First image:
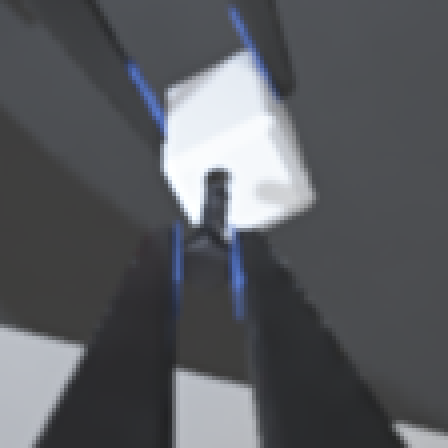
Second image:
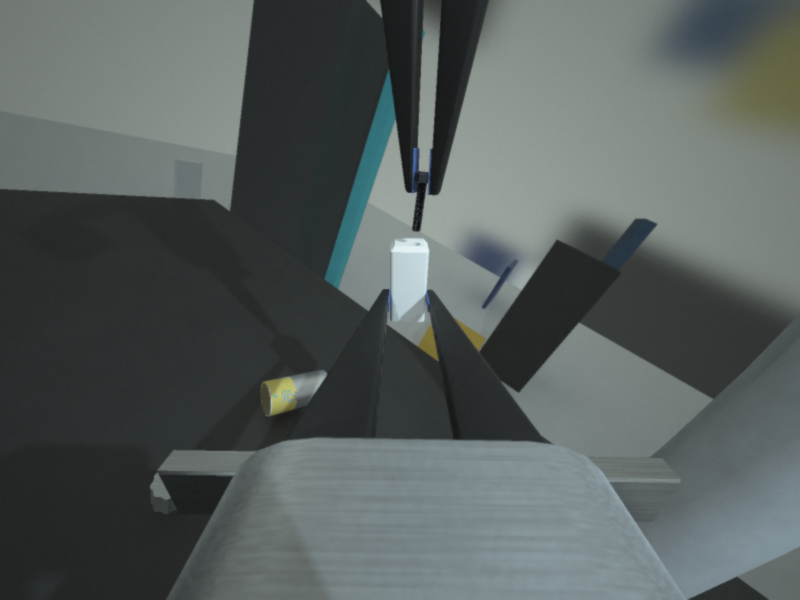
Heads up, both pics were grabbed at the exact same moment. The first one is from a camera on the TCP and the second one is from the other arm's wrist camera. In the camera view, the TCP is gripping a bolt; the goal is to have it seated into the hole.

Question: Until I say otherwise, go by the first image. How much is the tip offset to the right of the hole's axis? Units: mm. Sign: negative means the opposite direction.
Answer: 0
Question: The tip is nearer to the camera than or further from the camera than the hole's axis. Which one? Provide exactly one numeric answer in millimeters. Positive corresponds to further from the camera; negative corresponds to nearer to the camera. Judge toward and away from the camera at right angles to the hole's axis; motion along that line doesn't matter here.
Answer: -1
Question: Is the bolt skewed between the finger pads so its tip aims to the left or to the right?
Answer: right
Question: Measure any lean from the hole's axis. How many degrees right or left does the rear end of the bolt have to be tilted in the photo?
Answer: 5° right.
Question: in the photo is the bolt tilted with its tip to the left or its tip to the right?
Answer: right
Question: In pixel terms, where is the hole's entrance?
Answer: (218, 182)
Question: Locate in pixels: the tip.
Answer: (217, 196)
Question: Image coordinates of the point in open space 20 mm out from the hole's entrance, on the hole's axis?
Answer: (223, 226)
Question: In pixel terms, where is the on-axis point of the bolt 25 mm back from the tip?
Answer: (207, 255)
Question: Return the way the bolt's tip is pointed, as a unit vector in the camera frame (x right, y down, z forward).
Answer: [0.09, -0.41, 0.91]
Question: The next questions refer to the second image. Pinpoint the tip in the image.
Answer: (416, 230)
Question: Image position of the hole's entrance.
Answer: (415, 244)
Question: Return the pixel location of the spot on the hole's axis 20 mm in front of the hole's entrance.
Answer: (416, 207)
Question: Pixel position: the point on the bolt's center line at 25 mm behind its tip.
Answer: (422, 181)
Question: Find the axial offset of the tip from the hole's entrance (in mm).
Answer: 8 mm
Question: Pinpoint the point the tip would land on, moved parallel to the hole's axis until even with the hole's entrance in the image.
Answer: (415, 244)
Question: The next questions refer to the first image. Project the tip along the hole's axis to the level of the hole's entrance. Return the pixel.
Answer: (215, 179)
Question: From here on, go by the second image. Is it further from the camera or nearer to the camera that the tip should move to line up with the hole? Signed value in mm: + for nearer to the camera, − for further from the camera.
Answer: -1
